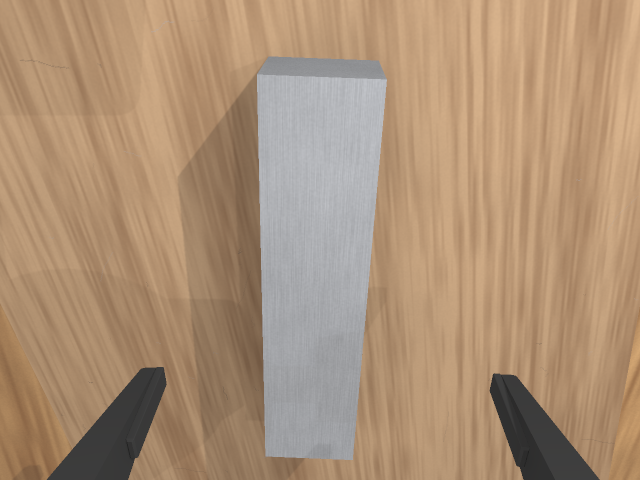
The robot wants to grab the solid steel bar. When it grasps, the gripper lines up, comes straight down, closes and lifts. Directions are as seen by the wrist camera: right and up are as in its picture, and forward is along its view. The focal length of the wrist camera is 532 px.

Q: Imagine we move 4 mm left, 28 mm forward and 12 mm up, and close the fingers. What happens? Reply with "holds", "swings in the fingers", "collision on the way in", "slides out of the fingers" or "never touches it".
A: never touches it

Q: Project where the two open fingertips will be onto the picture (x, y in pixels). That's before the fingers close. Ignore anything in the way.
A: (179, 306) and (444, 311)

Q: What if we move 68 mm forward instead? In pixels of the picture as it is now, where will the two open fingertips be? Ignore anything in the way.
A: (220, 327) and (429, 330)

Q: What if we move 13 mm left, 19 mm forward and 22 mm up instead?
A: (137, 273) and (417, 277)

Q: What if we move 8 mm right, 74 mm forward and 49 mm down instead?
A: (244, 457) and (447, 462)

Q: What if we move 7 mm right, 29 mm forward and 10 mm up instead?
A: (218, 314) and (481, 318)

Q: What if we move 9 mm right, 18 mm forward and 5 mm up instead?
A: (218, 338) and (502, 343)

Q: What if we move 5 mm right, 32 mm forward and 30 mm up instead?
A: (216, 243) and (474, 247)

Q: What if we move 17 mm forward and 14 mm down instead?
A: (184, 412) and (469, 418)
